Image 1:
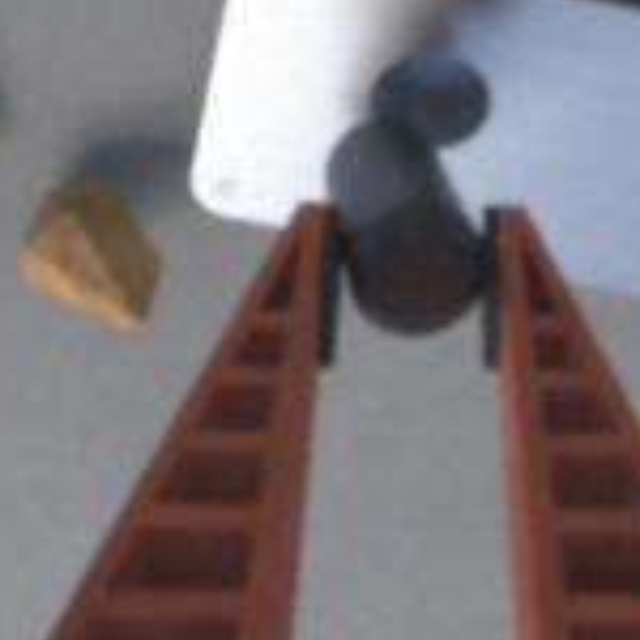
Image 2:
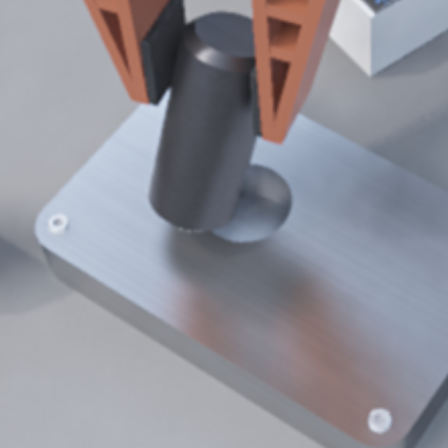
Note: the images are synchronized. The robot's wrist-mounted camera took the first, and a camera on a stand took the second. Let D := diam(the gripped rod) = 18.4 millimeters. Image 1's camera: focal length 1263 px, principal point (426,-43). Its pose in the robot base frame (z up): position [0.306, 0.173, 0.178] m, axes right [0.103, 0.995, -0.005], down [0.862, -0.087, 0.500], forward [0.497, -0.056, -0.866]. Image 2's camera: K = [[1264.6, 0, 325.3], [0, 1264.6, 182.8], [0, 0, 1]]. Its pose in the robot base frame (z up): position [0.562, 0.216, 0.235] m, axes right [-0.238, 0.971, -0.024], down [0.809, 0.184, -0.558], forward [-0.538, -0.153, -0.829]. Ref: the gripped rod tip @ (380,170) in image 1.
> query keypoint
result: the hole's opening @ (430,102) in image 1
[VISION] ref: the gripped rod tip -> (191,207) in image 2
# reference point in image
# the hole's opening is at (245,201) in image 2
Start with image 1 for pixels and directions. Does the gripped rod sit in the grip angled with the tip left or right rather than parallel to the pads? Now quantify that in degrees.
9° left
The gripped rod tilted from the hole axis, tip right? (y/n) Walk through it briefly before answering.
Tip at (380,170)
30 mm back along its center line: (406,239)
If it were straight, that would be at (372,309)
The difference has a component of 32.0 px right
At about 7.26 px/mm, that's 32.0 / 7.26 = 4.4 mm
Its back end leans asin(4.4 / 30) = 8° that way, so its tip points left
=> No
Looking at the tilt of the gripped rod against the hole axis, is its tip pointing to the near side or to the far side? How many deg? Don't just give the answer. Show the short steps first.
Tip at (380,170)
30 mm back along its center line: (406,239)
If it were straight, that would be at (372,309)
The difference has a component of 58.6 px to the near side
At about 5.38 px/mm, that's 58.6 / 5.38 = 10.9 mm
Its back end leans asin(10.9 / 30) = 21° that way, so its tip points to the far side
=> 21° to the far side
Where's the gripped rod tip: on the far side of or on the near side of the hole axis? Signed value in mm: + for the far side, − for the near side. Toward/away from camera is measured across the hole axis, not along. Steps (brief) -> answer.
Image 1: tip at (380,170), hole at (430,102)
Image 2: tip at (191,207), hole at (245,201)
Let g be the gap along the axis, d the offset away from image 1's camera, and s the offset to the right in image 1
s ≈ -7.7 mm
In image 1 it looks 10.7 mm out along the axis: 0.6 g + 0.8 d + 0.03 s = 10.7
In image 2 it looks 0.4 mm out along the axis: 0.55 g - 0.72 d - 0.42 s = 0.4
Solving: g = 6.4 mm, d = 8.8 mm
=> 8.8
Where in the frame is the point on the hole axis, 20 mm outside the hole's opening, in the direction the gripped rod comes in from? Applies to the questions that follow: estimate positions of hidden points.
(429,184)
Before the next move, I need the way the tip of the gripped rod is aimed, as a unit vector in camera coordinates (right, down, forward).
[-0.15, -0.15, 0.98]
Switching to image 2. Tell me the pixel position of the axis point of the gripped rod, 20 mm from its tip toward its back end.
(210,130)
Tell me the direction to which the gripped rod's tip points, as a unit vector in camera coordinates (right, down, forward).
[-0.25, 0.75, 0.61]
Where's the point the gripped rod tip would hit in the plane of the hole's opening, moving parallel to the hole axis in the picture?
(194,224)
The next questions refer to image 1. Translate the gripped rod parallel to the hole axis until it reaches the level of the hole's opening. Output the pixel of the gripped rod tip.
(381,144)
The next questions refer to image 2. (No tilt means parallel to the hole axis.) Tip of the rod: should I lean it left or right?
Right.
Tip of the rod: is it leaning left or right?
Left.
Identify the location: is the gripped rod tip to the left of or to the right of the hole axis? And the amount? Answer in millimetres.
11.2 mm left
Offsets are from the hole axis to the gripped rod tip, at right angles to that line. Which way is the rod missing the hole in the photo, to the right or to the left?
It's missing it to the left.
